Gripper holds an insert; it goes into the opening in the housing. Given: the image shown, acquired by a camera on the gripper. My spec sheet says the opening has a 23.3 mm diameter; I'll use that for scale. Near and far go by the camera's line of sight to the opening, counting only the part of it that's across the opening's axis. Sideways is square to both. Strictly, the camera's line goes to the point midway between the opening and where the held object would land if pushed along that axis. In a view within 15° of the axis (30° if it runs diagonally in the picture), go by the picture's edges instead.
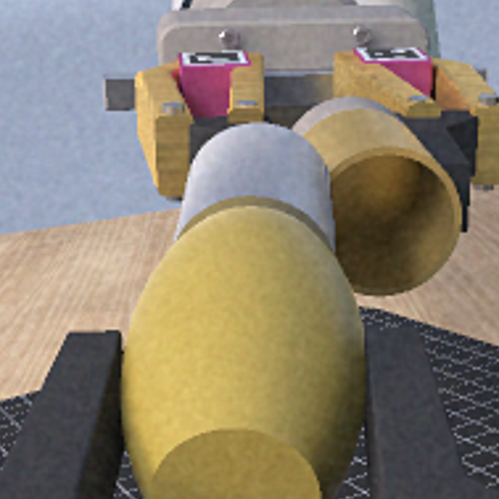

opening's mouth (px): [384, 223]
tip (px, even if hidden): [259, 188]
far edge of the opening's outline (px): [410, 282]
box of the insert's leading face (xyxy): [191, 124, 326, 249]
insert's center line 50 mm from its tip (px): [246, 352]
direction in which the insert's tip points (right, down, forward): [0.01, -0.47, 0.88]
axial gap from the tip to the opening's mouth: 2.1 mm
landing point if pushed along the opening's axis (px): [258, 184]
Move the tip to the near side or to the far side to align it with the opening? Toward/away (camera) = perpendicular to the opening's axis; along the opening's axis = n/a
far side
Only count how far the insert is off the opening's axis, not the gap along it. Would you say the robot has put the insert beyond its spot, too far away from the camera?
No
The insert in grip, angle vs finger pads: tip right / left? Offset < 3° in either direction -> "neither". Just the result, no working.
neither
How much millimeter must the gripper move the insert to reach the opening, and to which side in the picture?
15.8 mm to the right
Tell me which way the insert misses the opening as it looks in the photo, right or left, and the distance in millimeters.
Left, 15.8 millimeters
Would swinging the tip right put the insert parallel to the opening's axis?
no
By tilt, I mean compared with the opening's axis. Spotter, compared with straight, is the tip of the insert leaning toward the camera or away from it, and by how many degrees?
Toward the camera, 2.9°
